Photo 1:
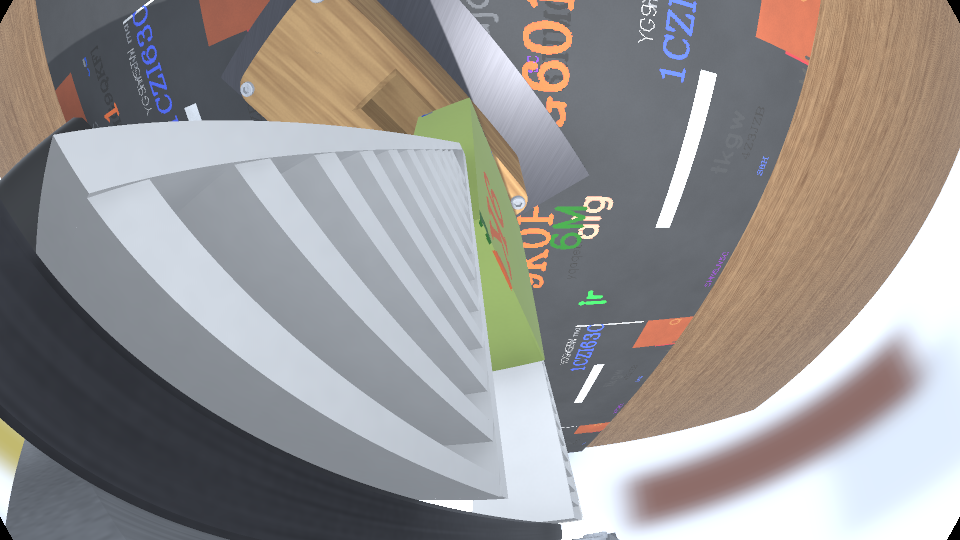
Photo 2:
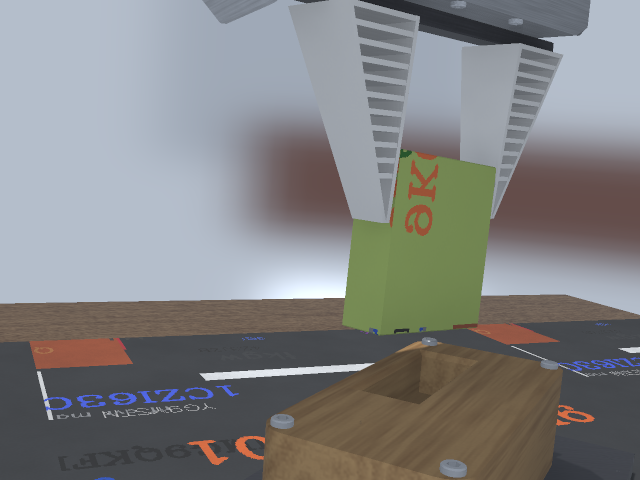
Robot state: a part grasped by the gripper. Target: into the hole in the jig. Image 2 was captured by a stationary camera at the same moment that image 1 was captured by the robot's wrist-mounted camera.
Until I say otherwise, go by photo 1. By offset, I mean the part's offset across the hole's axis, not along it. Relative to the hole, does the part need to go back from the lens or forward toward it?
Forward toward the lens, 3.6 mm.
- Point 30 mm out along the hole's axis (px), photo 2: [427, 288]
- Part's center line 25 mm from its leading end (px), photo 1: [477, 217]

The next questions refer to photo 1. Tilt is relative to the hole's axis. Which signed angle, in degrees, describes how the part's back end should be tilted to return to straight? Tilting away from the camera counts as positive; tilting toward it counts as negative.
-3°

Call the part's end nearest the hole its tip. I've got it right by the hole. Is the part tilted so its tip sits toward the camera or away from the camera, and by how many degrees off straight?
Tip toward the camera, 3°
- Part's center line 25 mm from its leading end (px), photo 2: [420, 260]
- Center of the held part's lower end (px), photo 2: [413, 326]
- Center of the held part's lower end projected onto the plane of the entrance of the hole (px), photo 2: [410, 358]
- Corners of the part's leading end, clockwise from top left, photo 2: [343, 325], [440, 319], [475, 327], [379, 335]
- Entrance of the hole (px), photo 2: [419, 373]

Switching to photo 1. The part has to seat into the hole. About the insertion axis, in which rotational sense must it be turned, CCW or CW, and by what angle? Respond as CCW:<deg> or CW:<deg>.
CCW:18

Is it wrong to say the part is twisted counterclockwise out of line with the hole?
Yes

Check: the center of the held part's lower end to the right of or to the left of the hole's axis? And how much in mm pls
18.0 mm right
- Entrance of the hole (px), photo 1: [429, 146]
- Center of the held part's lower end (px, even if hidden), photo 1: [474, 174]
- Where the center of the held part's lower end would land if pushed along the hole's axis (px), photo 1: [474, 159]
